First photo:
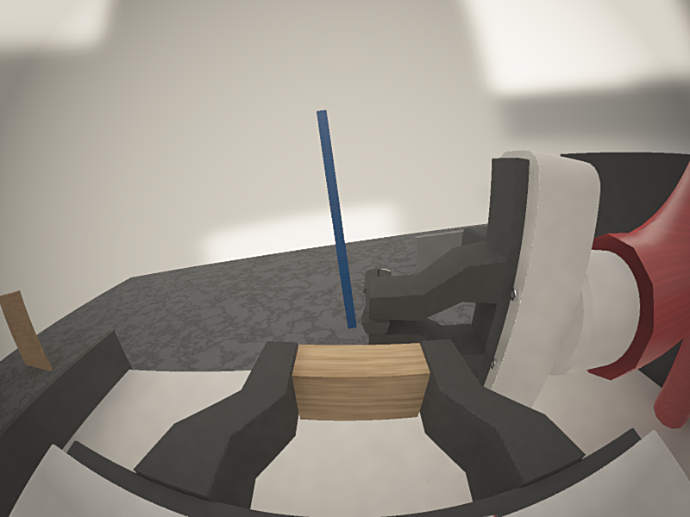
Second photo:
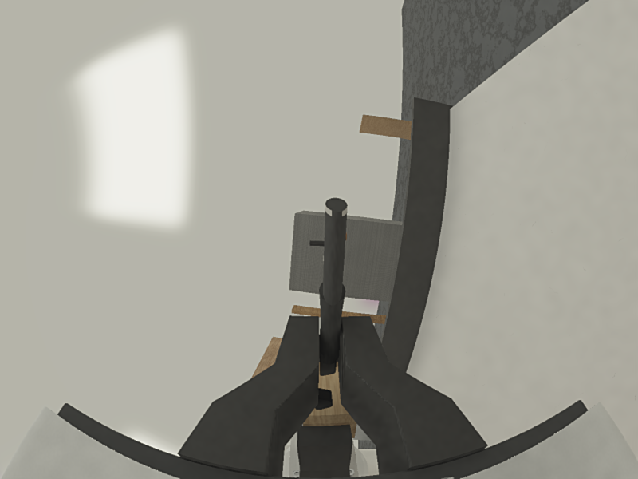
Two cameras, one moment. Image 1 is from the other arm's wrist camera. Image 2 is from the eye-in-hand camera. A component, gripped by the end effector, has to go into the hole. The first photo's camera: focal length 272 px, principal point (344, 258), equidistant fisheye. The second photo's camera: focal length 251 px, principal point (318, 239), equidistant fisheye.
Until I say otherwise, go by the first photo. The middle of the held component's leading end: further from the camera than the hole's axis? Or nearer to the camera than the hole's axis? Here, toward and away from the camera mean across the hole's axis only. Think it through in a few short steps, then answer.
The first photo: tip at (375, 328), hole at (380, 359)
The second photo: tip at (327, 365), hole at (323, 398)
Let g be the gap along the axis, d the offset away from the first photo's camera, and s the offset to the right in the first photo
s ≈ 0.0 mm
In the first photo it looks 12.2 mm out along the axis: 0.68 g - 0.73 d = 12.2
In the second photo it looks 1.5 mm across the axis (right is positive): 0.99 d - 0.15 s = 1.5
Solving: g = 19.6 mm, d = 1.5 mm
=> Further
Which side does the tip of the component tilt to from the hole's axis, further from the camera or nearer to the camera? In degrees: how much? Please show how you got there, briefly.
Tip at (375, 328)
50 mm back along its center line: (378, 278)
If it were straight, that would be at (366, 275)
The difference has a component of 4.1 px further from the camera
At about 1.62 px/mm, that's 4.1 / 1.62 = 2.5 mm
Its rear end leans asin(2.5 / 50) = 3° that way, so its tip points nearer to the camera
=> Nearer, 3 deg
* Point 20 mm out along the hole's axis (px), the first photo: (375, 325)
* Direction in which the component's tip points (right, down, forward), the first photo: [-0.13, 0.33, -0.93]
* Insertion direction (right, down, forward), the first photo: [0.00, 0.36, -0.93]
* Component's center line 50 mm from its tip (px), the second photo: (335, 233)
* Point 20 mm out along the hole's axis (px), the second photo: (323, 363)
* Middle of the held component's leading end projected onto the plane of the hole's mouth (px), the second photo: (327, 398)
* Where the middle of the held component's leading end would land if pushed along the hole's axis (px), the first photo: (381, 362)
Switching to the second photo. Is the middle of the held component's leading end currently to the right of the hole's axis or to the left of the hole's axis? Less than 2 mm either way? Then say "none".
none
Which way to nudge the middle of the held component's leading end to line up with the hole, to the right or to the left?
Left
